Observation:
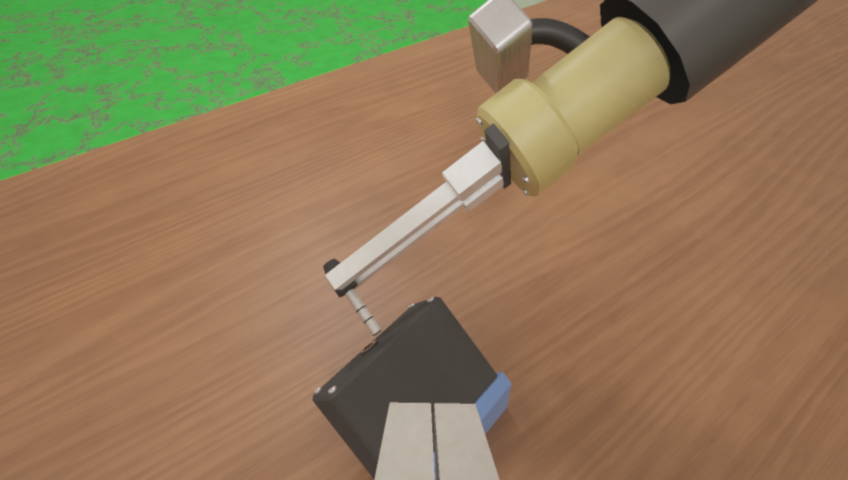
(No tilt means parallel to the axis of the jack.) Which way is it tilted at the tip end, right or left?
left
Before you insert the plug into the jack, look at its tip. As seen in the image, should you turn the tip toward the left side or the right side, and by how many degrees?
The right side, 2.8 degrees
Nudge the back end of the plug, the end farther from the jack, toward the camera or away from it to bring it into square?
Toward the camera
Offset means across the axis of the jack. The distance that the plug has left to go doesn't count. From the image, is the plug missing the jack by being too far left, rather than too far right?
No
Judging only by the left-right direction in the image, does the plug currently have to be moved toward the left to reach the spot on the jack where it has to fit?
Yes
